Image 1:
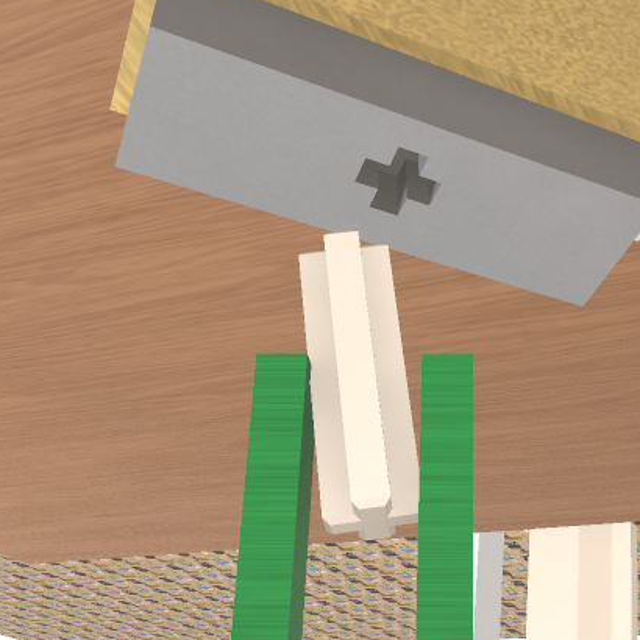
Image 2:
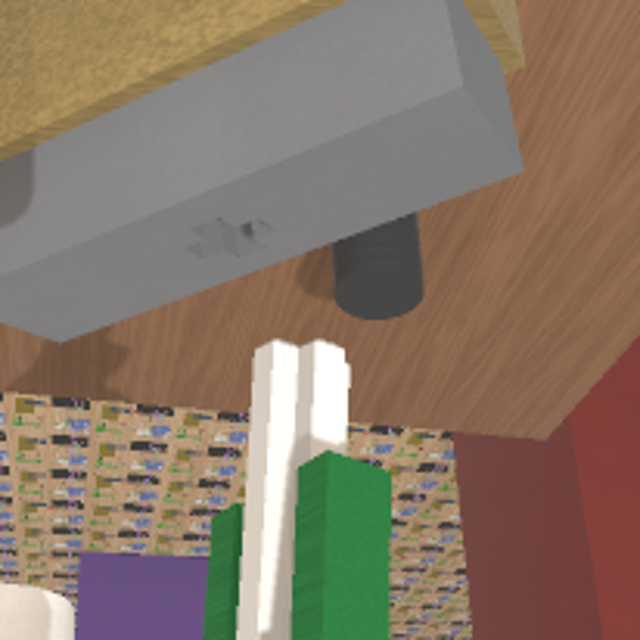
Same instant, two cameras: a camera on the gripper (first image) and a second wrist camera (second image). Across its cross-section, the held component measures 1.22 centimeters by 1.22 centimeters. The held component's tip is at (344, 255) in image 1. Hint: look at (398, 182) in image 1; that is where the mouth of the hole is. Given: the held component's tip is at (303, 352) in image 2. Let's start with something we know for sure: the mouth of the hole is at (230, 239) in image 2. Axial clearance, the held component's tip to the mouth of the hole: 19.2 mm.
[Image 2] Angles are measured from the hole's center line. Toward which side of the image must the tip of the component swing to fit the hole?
Left
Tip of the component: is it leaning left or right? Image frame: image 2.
Right.
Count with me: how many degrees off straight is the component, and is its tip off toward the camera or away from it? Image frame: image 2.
3 degrees, away from the camera.
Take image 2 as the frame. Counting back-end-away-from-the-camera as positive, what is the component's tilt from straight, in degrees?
-3 degrees
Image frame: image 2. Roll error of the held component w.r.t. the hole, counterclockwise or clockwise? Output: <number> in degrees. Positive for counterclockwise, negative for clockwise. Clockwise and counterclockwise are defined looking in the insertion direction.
+25
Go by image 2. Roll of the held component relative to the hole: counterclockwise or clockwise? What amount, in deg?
Counterclockwise, 25 degrees
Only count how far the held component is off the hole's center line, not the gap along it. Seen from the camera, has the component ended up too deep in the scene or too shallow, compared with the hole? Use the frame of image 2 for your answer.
Too shallow
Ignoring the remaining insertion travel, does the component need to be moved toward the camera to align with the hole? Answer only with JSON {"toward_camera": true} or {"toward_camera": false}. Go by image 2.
{"toward_camera": false}
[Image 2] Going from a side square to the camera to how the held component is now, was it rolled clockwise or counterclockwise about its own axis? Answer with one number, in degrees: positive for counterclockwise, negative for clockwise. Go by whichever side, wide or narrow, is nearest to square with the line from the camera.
-35
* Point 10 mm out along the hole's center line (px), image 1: (399, 226)
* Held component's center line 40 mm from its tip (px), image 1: (375, 523)
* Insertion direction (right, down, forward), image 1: [-0.06, -0.78, 0.63]
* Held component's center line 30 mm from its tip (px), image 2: (291, 575)
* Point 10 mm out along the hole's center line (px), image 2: (241, 306)
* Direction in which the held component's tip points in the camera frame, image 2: [0.03, -0.98, 0.21]
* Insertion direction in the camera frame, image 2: [-0.18, -0.97, 0.15]
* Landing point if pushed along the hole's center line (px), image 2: (279, 218)
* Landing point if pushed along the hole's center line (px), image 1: (347, 167)
